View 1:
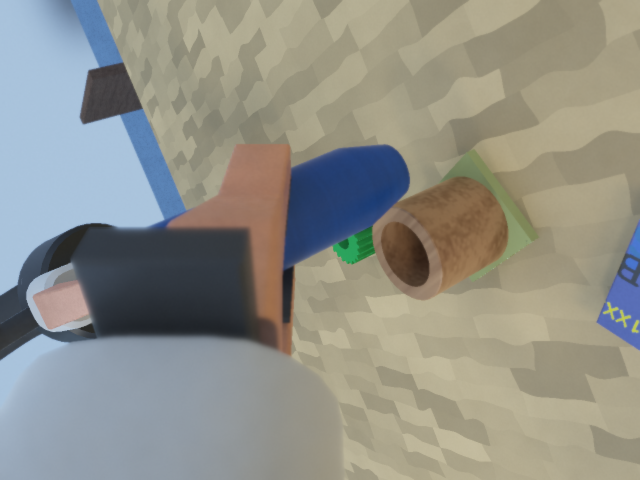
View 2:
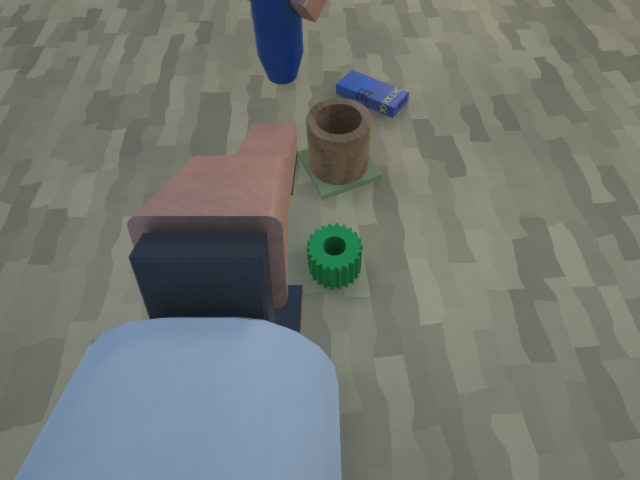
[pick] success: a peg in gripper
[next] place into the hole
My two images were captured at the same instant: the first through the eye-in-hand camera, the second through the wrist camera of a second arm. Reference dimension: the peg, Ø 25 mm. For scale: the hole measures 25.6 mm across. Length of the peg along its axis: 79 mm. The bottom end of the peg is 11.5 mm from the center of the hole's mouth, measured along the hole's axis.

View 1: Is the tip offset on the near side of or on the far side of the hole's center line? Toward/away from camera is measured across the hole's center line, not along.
Near side
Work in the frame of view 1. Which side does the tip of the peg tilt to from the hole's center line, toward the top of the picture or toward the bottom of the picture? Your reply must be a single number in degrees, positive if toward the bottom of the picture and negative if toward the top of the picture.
-2
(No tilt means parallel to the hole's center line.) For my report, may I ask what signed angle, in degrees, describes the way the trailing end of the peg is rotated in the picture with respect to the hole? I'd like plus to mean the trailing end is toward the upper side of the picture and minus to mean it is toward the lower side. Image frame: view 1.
-2°
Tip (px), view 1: (390, 170)
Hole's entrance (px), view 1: (404, 254)
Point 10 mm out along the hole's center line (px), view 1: (383, 265)
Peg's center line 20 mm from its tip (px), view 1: (339, 194)
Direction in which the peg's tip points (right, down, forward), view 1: [0.81, -0.39, 0.44]
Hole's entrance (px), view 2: (338, 118)
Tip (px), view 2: (282, 74)
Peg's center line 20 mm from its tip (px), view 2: (279, 42)
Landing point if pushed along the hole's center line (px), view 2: (284, 91)
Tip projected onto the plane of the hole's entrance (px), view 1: (417, 159)
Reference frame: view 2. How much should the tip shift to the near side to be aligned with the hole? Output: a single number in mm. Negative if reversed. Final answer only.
26.6
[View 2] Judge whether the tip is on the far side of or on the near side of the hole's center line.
Far side
